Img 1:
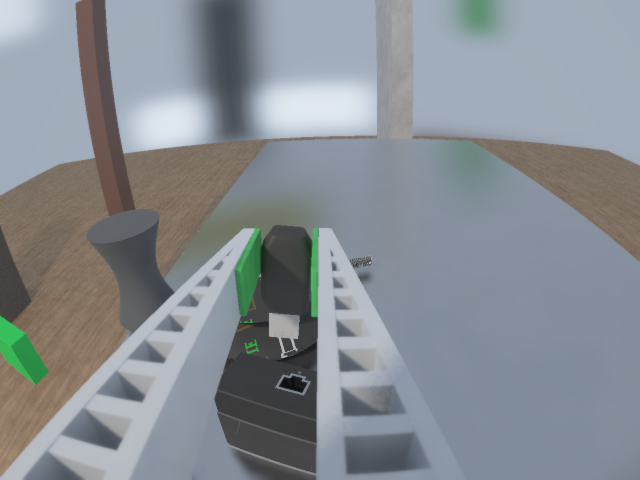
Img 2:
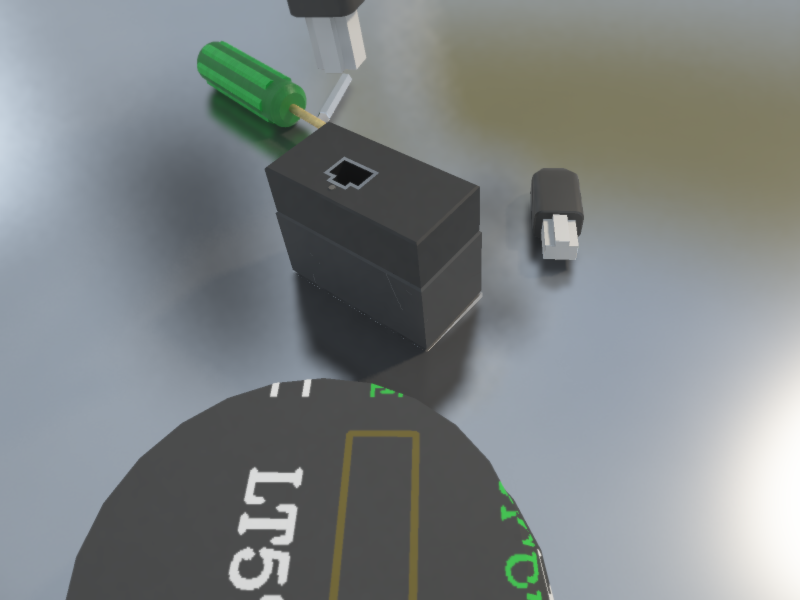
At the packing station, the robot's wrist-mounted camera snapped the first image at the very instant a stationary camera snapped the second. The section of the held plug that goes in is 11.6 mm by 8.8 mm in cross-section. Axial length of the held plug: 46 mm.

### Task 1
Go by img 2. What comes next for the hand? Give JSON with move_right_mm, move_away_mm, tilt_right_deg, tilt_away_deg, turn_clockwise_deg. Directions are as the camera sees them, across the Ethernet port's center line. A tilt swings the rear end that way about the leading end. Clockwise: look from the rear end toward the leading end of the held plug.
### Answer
{"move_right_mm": -2.7, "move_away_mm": -2.1, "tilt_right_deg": 3, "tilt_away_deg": -6, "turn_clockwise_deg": 19}
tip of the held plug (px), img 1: (284, 332)
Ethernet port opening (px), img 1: (293, 384)
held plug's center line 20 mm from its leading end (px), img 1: (285, 293)
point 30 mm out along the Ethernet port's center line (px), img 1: (288, 336)
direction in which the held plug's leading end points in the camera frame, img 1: [-0.08, 0.89, 0.46]
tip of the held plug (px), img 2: (342, 64)
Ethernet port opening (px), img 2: (351, 172)
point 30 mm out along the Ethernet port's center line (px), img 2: (335, 84)
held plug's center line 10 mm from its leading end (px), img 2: (333, 27)
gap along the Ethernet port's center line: 34.4 mm
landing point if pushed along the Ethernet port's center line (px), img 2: (359, 167)
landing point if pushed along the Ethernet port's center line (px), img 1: (289, 389)
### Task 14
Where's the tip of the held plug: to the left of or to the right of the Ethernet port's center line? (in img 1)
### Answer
left
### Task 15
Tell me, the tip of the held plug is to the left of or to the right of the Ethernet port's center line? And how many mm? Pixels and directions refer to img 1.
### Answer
1.8 mm left
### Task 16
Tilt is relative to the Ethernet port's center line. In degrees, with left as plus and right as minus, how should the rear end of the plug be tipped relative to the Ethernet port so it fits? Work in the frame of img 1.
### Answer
+5.2°
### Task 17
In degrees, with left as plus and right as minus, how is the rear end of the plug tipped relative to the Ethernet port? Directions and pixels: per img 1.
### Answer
-5.2°
